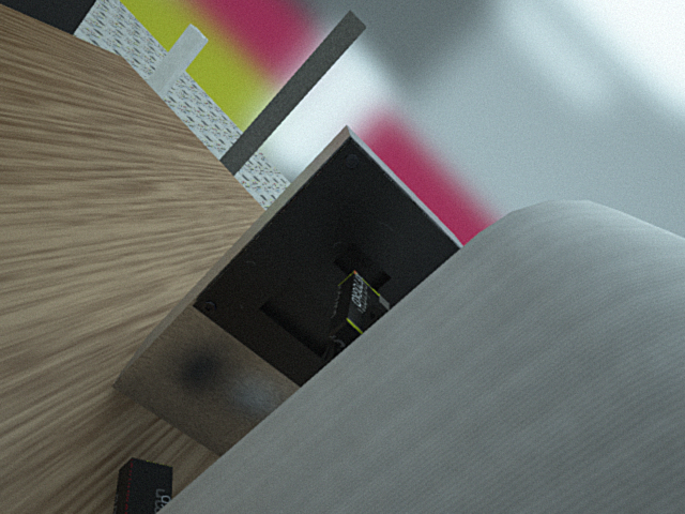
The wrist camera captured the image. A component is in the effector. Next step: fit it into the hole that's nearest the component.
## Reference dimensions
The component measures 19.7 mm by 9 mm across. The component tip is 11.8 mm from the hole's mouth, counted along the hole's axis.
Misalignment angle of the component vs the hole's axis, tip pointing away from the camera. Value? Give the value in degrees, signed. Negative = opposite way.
2
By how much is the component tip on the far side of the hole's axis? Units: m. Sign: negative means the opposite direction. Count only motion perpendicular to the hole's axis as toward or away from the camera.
0.0047
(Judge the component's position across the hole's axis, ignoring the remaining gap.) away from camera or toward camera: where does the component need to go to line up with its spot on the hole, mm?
toward camera, 4.7 mm
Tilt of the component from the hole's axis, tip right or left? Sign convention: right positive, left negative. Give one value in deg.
5
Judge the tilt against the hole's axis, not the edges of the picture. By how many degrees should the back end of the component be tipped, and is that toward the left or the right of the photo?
5°, toward the right.
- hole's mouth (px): (362, 270)
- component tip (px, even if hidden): (363, 293)
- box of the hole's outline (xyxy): [332, 242, 391, 296]
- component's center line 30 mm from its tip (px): (360, 331)
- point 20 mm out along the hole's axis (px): (365, 291)
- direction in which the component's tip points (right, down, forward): [0.07, -0.35, 0.94]
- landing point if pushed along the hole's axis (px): (361, 280)
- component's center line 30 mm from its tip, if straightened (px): (369, 333)
